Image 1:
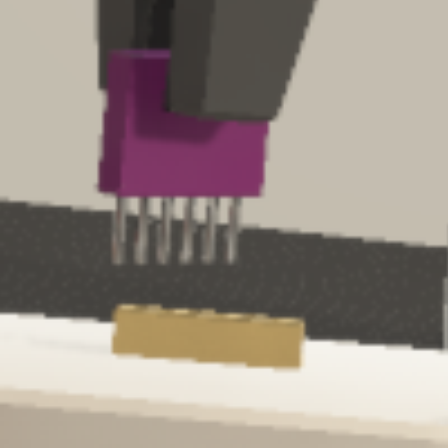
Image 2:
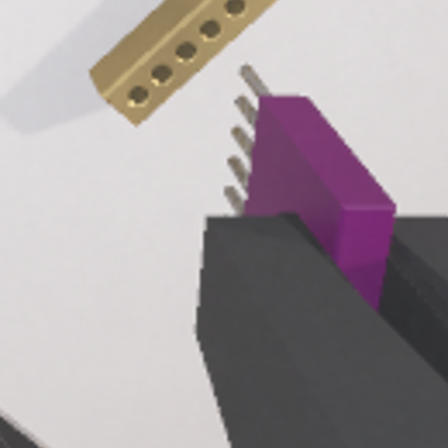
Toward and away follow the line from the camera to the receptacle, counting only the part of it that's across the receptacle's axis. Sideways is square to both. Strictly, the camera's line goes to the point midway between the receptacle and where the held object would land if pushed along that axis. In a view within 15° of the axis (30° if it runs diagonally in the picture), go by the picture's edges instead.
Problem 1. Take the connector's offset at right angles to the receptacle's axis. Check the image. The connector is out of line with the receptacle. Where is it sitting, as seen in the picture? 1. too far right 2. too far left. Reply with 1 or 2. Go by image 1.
2
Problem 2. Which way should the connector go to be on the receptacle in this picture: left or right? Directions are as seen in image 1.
right
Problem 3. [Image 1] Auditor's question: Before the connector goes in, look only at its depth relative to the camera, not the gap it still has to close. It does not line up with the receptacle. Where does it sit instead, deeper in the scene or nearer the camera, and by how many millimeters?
Nearer the camera, 7 mm
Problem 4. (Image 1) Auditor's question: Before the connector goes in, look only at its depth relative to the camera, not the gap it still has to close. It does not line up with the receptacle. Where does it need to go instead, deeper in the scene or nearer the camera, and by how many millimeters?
Deeper in the scene, 7 mm
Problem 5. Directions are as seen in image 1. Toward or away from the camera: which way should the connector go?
Away from the camera
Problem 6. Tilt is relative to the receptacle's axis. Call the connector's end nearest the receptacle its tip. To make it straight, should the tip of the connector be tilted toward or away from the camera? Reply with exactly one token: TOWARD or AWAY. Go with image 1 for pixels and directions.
TOWARD
